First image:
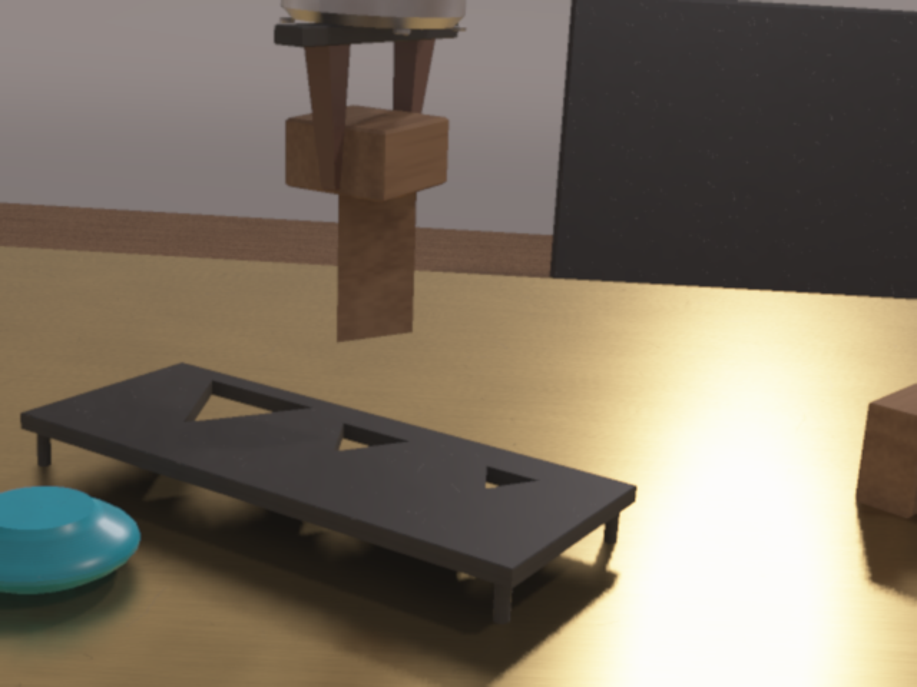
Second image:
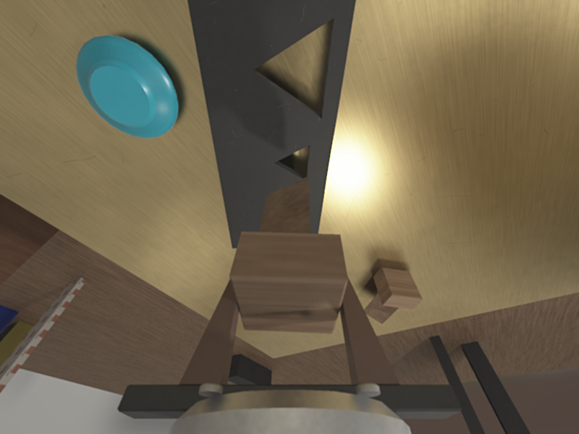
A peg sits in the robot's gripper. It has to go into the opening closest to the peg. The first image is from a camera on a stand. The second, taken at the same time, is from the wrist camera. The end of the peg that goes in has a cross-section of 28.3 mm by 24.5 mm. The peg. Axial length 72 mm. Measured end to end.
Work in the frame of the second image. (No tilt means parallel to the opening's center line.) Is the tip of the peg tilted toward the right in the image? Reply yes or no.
yes
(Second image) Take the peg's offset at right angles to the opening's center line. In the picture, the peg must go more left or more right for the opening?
More right
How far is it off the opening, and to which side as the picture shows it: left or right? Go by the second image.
3 mm to the left
